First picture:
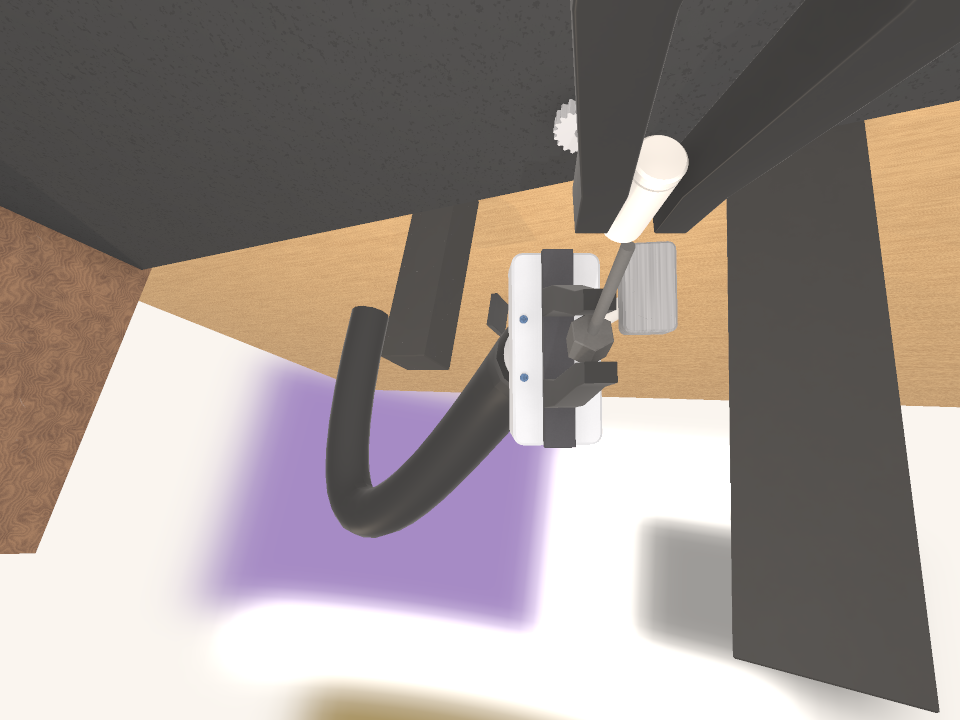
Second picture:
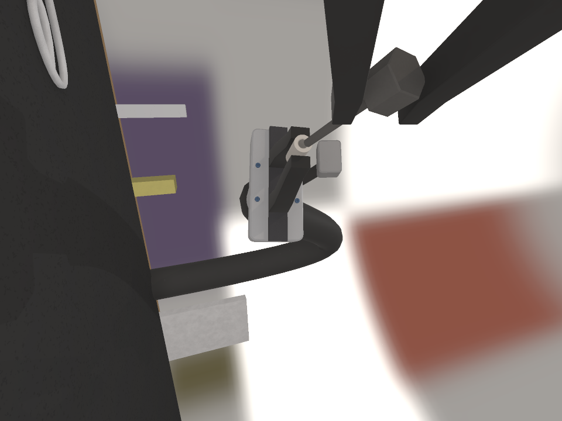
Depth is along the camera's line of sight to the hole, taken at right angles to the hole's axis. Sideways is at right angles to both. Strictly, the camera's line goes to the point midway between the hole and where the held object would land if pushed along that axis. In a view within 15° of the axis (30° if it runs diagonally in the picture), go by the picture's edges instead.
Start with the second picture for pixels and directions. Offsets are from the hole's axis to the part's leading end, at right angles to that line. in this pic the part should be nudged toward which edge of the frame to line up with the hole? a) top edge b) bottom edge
a
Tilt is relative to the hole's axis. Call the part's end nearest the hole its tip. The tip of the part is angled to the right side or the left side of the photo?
It is angled to the left side.
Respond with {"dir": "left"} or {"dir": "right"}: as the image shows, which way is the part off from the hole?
{"dir": "left"}
